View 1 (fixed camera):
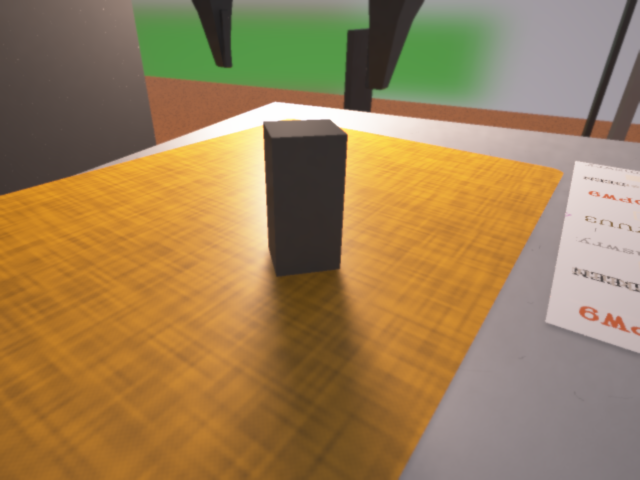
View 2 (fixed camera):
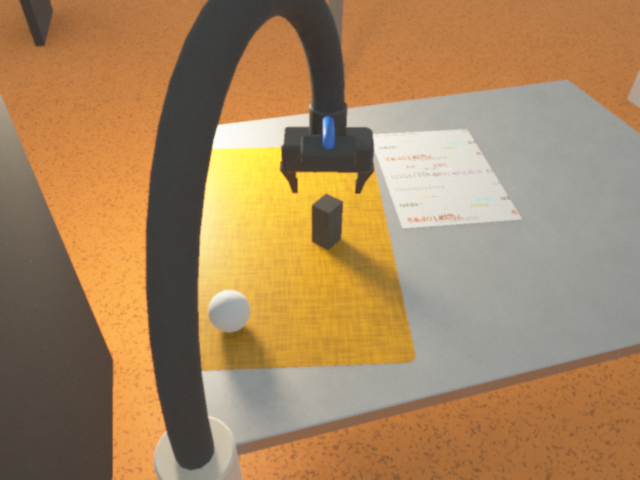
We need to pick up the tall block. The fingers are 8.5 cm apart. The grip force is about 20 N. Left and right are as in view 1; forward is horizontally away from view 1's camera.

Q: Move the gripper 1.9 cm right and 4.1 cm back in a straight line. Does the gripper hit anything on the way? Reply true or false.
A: false
